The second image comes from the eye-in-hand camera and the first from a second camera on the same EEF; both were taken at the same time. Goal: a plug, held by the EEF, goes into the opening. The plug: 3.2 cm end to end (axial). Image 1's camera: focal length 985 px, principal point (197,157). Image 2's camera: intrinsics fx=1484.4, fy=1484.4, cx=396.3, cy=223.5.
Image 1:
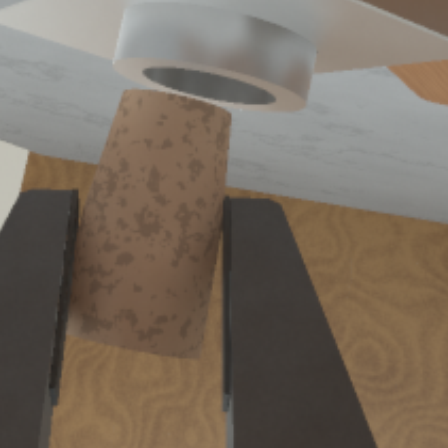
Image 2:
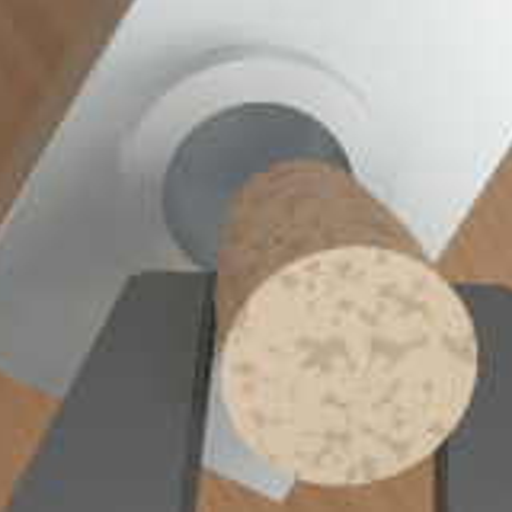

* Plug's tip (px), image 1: (177,104)
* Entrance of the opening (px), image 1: (209,86)
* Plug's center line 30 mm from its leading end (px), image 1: (129,330)
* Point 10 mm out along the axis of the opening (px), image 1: (193,158)
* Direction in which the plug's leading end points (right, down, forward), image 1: [0.20, -0.97, 0.11]
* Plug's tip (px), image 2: (301,234)
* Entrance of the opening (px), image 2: (259,195)
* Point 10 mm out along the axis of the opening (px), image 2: (270,228)
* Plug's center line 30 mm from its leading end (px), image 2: (348,361)
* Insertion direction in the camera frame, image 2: [-0.18, -0.31, 0.93]
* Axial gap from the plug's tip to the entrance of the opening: 4 mm
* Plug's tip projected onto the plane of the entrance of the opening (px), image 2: (296,222)
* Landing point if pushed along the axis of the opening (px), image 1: (183,77)

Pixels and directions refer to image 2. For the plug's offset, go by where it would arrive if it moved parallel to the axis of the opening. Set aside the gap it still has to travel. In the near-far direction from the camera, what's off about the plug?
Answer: It's too far from the camera.

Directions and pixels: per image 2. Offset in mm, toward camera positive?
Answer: -4 mm

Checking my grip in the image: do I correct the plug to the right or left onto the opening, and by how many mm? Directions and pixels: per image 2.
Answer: Left, 3 mm

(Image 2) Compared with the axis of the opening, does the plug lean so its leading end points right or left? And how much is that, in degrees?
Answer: 0°

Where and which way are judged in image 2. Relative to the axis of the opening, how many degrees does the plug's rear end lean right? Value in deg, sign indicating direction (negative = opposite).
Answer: 0
